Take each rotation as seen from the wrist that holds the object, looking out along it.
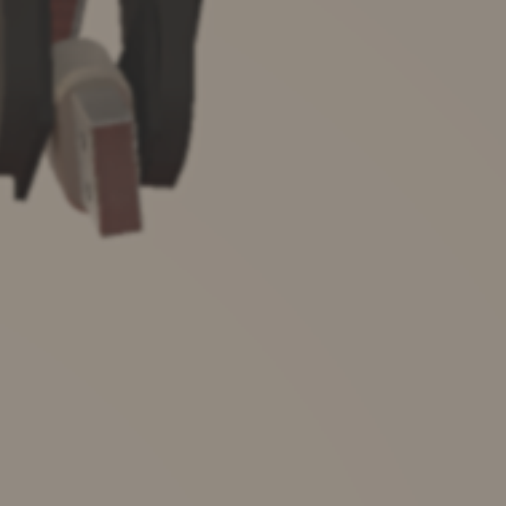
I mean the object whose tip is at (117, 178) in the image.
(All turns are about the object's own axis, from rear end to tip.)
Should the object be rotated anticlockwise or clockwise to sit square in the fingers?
Anticlockwise
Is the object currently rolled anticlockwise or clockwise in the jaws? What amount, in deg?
Clockwise, 14 degrees
